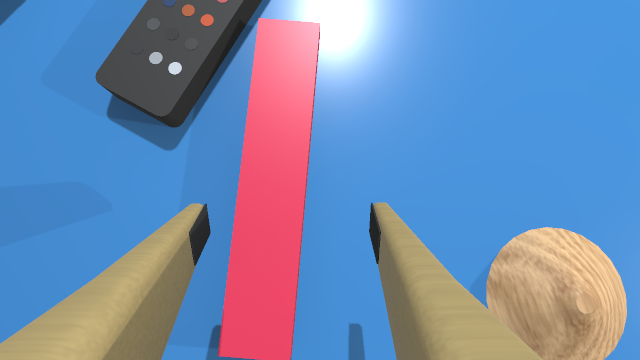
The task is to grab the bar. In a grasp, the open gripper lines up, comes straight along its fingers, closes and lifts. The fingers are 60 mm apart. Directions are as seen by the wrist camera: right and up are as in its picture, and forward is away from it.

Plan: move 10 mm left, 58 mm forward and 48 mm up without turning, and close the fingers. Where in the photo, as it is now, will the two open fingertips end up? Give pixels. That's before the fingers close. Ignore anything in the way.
(221, 114) and (335, 114)

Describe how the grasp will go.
It's held firmly, and lifts cleanly.
